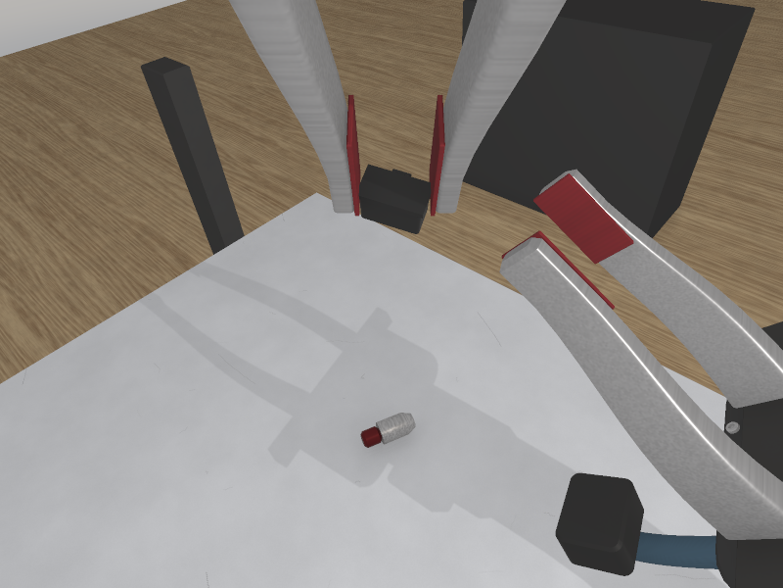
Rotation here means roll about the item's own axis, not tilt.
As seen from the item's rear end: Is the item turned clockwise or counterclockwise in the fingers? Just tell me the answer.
clockwise
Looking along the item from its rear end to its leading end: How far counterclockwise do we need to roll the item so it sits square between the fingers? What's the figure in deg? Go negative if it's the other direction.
19
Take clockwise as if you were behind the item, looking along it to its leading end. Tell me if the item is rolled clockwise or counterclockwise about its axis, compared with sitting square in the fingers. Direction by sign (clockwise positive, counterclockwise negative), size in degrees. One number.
19
